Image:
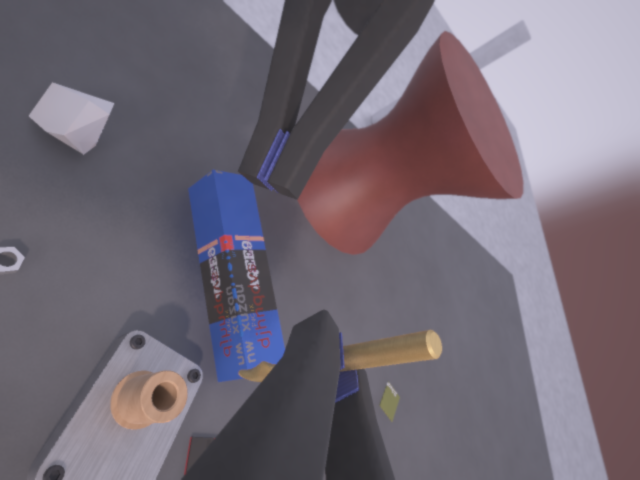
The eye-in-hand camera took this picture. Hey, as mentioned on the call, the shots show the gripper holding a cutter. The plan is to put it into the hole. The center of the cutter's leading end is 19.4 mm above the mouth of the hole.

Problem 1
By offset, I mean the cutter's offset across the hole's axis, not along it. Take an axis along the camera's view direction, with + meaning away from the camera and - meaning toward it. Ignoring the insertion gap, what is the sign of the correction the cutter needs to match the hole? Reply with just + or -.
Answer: -

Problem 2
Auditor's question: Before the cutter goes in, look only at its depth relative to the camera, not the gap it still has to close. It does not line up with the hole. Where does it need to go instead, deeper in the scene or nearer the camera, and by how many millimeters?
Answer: Nearer the camera, 24.1 mm

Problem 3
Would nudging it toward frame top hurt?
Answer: Yes

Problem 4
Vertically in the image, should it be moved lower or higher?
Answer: Lower
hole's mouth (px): (165, 395)
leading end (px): (246, 374)
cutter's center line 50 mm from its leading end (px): (339, 359)
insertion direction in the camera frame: [-0.72, 0.31, 0.62]
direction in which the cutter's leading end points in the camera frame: [-0.72, 0.31, 0.62]
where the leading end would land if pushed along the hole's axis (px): (219, 378)
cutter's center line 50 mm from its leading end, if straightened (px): (339, 359)
